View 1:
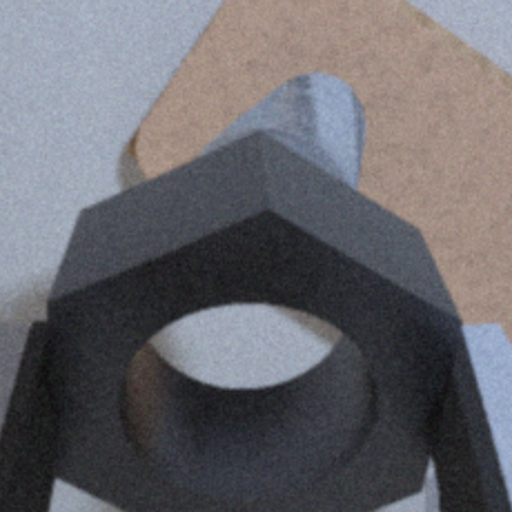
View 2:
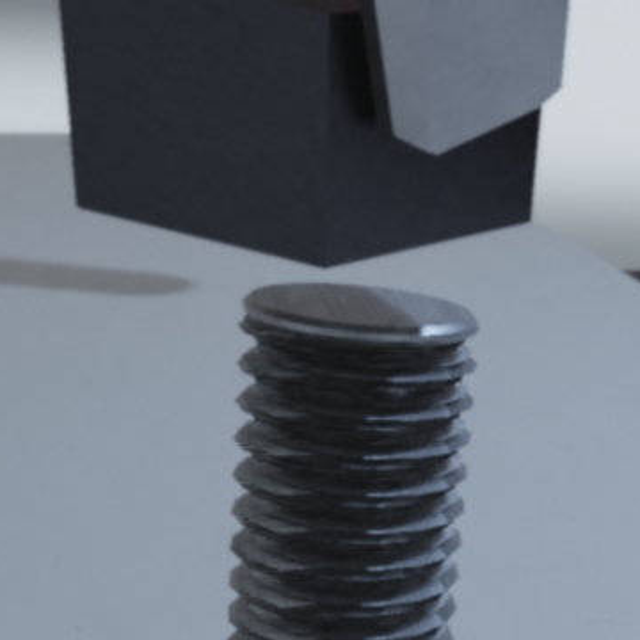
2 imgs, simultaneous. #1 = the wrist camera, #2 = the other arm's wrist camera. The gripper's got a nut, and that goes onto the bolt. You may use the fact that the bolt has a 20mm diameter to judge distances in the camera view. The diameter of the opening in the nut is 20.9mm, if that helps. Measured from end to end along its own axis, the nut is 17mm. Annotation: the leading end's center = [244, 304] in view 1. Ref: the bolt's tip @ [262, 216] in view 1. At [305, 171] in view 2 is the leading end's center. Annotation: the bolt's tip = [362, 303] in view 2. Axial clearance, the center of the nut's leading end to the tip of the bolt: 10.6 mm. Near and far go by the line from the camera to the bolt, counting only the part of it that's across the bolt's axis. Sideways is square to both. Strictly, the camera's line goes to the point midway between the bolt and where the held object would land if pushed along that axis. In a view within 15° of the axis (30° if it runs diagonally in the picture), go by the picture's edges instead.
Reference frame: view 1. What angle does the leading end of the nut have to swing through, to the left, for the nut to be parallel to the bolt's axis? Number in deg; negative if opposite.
-14
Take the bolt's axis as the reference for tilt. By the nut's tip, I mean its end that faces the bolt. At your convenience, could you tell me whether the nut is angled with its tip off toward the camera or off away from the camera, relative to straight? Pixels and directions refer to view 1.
Toward
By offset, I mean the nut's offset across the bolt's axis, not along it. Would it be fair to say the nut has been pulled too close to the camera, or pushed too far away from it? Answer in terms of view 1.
pushed
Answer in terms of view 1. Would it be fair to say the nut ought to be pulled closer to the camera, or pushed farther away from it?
pulled
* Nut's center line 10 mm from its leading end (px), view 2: [306, 41]
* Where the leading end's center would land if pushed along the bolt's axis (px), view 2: [298, 306]
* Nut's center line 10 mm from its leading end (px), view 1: [246, 362]
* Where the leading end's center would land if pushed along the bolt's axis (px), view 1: [259, 271]
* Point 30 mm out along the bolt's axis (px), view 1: [207, 312]
